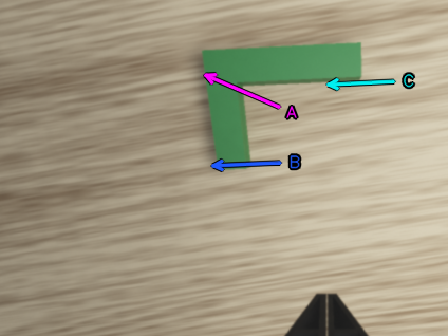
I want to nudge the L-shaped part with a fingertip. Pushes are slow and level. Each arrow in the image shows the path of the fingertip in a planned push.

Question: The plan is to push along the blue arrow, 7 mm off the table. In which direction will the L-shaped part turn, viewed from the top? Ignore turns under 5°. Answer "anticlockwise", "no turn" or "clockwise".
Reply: clockwise

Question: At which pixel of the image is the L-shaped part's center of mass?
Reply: (264, 88)

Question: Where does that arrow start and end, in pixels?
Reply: From (279, 162) to (213, 165)
